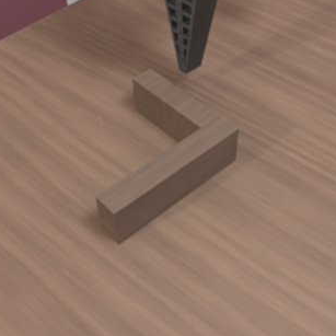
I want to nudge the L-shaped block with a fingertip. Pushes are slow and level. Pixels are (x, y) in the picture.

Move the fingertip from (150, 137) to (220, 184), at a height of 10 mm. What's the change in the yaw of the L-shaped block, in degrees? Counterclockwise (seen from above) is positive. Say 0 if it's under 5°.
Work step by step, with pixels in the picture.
In the picture, it goes mostly right.
The center of mass is at (173, 148). Projected to the push's height, it's at (173, 154).
The push's line passes through the center of mass.
Pushing right, through the center of mass, slides it with almost no turn.
Answer: 0
